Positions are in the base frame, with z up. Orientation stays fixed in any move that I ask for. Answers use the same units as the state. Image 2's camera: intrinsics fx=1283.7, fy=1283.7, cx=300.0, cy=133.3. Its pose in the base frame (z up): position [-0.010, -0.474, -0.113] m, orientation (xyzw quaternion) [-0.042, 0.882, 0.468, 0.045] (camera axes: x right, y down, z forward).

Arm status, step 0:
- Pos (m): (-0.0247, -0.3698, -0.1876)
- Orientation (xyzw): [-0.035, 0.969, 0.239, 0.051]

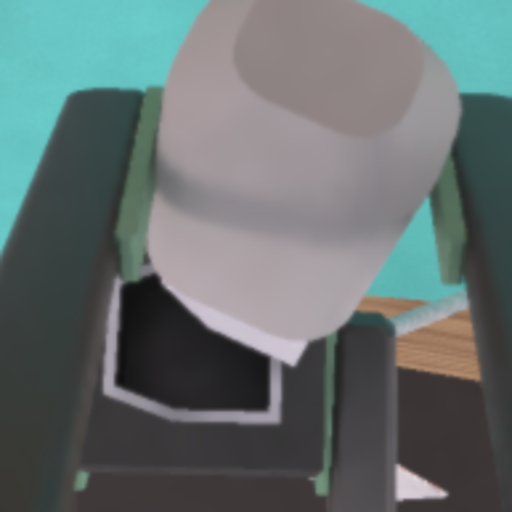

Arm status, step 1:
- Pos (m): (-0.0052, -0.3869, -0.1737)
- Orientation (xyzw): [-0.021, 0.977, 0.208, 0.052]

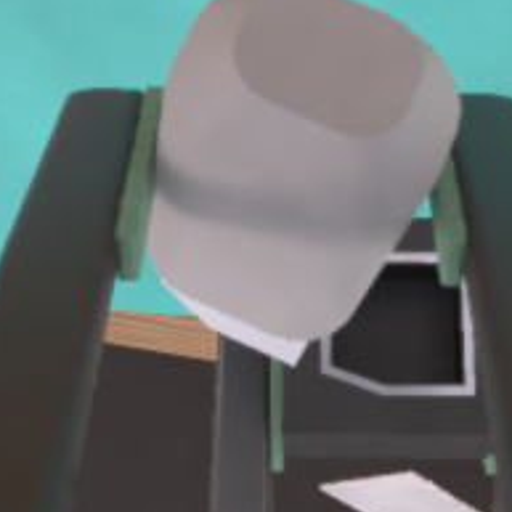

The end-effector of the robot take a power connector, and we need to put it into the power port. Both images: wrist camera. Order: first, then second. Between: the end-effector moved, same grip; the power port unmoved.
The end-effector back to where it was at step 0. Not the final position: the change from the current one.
(-0.0195, 0.0171, -0.0139)
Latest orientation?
[-0.021, 0.977, 0.208, 0.052]
